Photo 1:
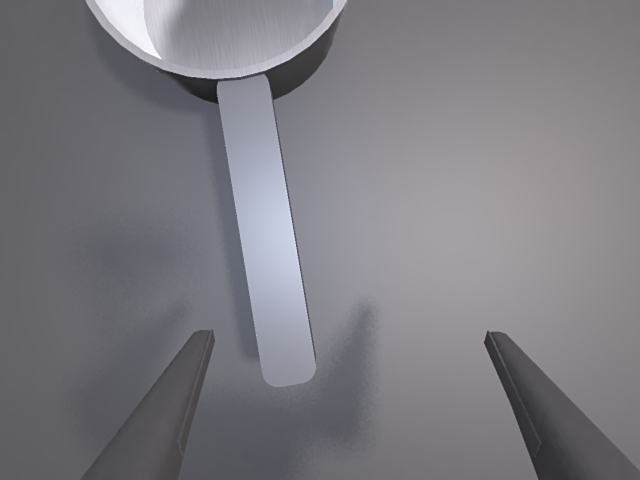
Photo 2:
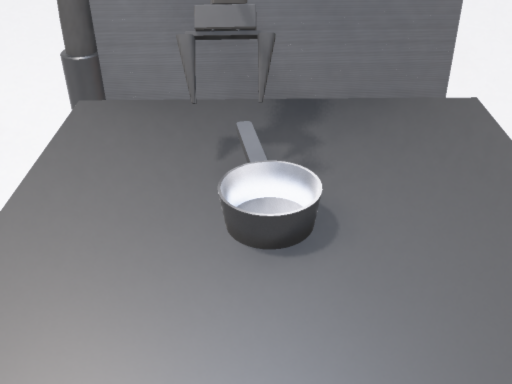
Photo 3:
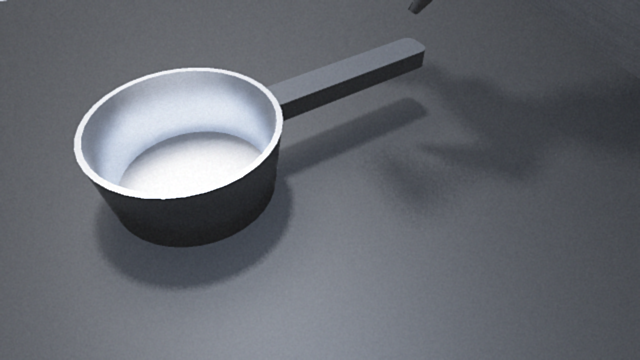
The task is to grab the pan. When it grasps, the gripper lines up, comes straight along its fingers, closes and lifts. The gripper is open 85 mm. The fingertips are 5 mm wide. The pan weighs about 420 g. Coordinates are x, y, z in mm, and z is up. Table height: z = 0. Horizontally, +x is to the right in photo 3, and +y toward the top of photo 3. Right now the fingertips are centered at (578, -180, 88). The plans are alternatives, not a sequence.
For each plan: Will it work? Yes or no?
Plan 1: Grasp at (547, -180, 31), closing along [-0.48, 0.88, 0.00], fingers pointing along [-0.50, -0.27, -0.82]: No
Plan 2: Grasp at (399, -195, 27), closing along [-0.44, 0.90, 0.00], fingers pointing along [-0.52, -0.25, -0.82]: No
